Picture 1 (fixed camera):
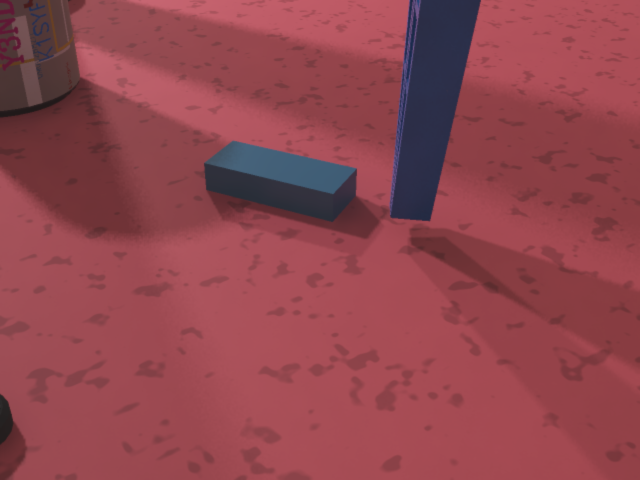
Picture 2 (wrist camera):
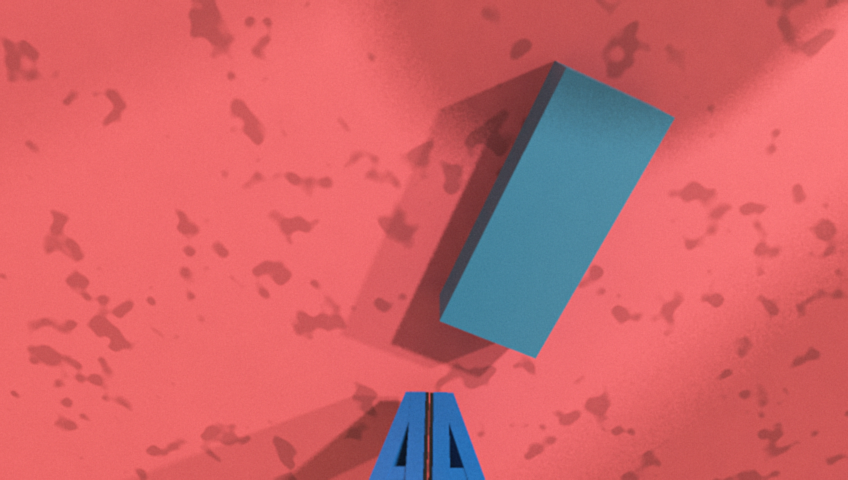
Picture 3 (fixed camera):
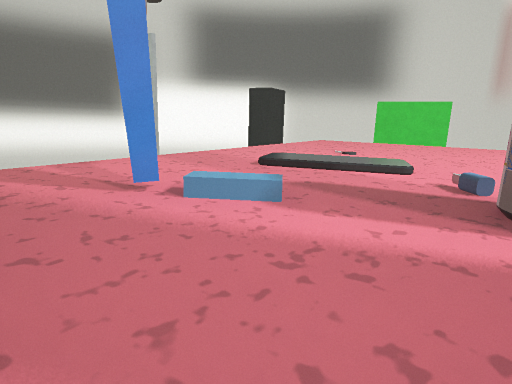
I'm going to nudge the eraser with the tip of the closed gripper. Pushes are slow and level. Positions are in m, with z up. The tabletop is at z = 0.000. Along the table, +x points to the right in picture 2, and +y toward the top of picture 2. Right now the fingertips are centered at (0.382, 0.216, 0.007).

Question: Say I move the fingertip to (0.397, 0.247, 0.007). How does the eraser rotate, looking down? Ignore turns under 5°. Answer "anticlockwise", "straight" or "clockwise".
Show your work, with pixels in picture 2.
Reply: The push goes from (429, 417) to (497, 298).
In picture 2, it goes mostly up.
The center of mass is at (544, 215).
The push's line passes through the center of mass.
Pushing up, through the center of mass, slides it with almost no turn.
Answer: straight

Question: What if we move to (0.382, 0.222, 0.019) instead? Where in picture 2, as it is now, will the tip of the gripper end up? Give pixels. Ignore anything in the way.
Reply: (428, 427)
